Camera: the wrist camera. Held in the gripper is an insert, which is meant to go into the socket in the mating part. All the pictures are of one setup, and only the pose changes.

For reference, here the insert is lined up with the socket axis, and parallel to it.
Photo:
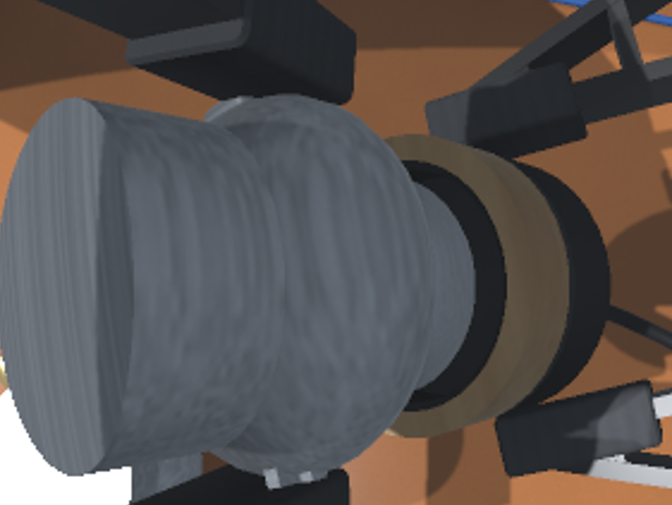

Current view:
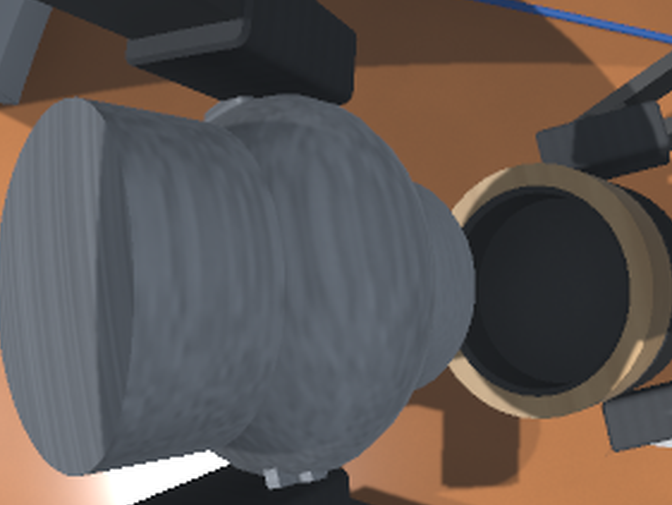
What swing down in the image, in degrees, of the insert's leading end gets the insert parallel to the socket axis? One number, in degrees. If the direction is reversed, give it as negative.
0

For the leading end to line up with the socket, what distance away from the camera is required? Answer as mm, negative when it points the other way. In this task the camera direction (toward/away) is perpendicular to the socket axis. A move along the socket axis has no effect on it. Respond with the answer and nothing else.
-6

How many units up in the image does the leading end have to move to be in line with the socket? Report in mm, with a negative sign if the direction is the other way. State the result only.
-1

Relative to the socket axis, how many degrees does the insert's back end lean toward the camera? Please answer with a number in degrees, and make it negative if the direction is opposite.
0

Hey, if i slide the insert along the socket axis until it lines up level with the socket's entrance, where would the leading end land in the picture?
(494, 285)

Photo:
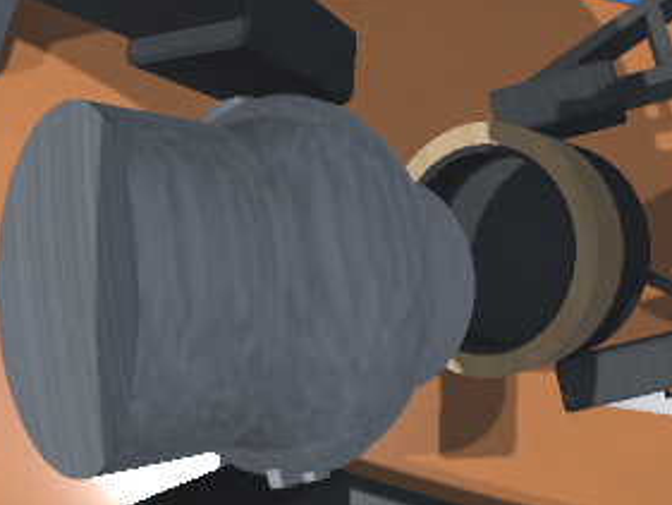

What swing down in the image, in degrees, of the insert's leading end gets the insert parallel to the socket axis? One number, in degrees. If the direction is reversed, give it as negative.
-2

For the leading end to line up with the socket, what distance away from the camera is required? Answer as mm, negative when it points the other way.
0

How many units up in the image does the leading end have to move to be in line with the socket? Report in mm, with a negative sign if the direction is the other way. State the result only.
4

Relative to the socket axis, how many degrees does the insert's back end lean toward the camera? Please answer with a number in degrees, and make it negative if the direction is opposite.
0

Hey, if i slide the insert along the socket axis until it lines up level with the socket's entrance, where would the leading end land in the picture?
(478, 278)

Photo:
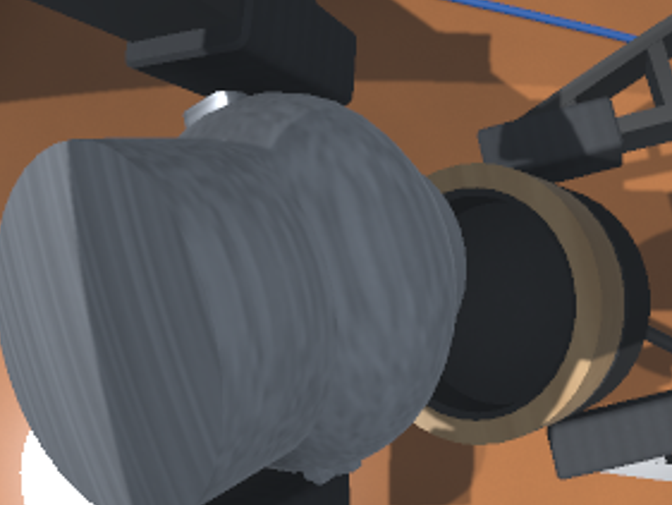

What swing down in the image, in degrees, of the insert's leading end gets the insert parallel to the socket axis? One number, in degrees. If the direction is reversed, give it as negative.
10

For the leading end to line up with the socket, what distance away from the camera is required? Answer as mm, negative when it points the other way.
-7

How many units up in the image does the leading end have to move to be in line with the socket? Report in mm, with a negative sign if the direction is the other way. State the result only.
-5

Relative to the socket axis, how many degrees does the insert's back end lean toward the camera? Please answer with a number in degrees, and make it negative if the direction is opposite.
6

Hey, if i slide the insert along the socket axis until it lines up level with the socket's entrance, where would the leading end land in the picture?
(425, 263)

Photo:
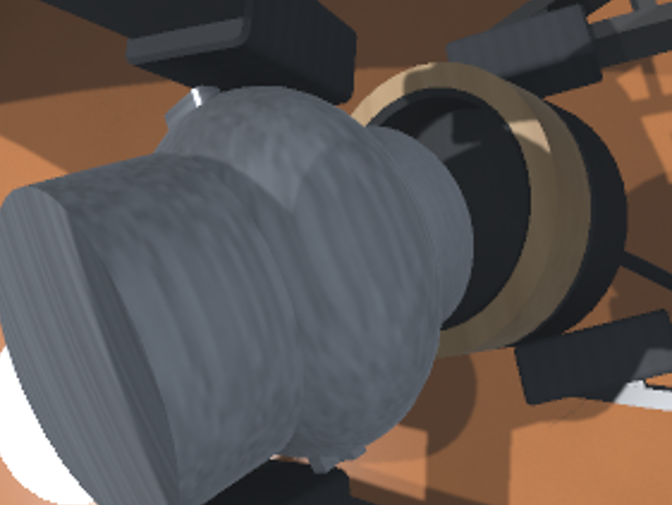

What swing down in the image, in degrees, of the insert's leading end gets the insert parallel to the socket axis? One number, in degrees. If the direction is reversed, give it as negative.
17

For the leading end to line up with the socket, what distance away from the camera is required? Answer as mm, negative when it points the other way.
-1

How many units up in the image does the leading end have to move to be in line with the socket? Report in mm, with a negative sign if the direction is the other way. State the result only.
3

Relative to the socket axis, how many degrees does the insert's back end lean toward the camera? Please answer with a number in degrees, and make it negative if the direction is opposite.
3

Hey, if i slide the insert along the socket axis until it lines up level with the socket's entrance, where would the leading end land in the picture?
(411, 233)

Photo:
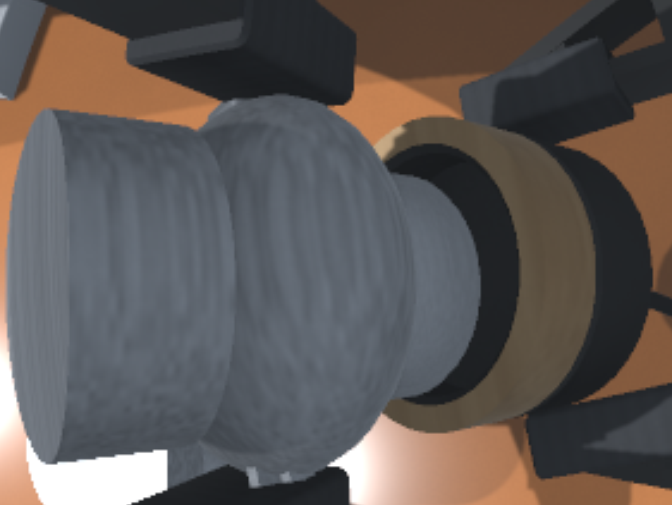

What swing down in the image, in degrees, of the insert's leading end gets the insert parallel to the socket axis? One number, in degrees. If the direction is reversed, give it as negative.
0

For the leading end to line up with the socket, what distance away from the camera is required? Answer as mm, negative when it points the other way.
-1

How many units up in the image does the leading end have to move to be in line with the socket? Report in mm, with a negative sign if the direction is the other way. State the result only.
1

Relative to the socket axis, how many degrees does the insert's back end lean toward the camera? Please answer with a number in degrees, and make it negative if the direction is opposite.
0

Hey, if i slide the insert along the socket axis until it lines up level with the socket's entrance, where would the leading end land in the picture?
(409, 286)

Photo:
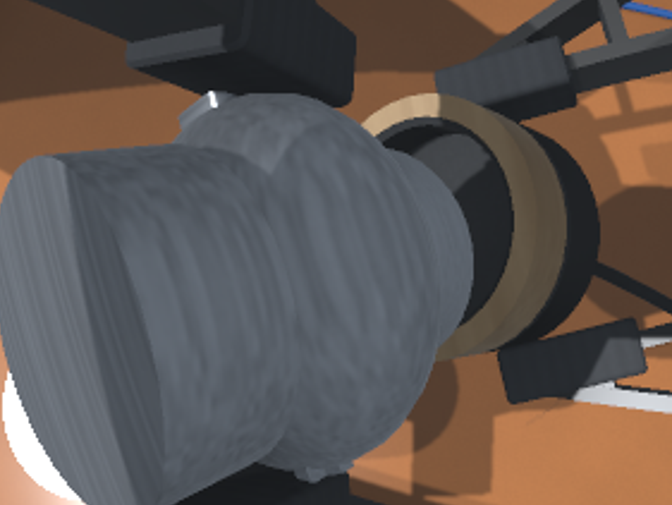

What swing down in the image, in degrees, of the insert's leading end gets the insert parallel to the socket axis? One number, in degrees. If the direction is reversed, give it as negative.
11

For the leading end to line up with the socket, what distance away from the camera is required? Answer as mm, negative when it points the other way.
5

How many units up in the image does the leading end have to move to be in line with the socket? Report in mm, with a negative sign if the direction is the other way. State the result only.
4

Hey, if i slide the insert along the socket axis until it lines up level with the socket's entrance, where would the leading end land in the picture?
(439, 257)

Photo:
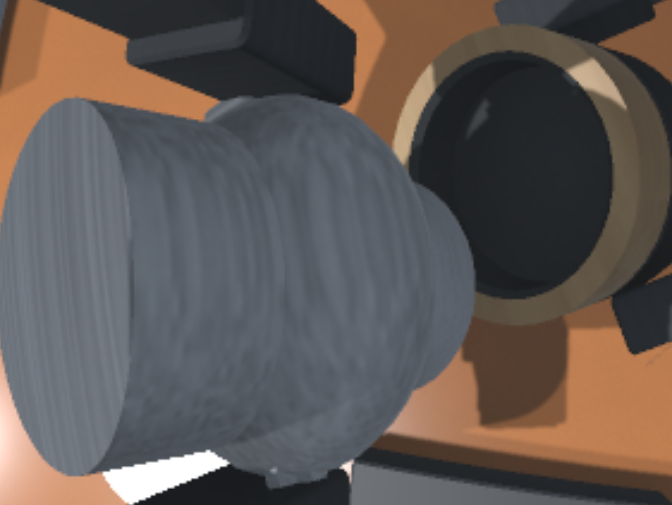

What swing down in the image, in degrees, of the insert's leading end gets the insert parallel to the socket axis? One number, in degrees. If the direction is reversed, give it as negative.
-8

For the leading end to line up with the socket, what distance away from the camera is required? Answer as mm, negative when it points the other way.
-11

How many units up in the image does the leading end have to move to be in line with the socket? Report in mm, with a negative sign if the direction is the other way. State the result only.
11

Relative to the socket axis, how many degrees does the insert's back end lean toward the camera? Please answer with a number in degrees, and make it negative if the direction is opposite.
6

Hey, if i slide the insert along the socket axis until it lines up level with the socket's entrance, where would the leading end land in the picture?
(448, 273)
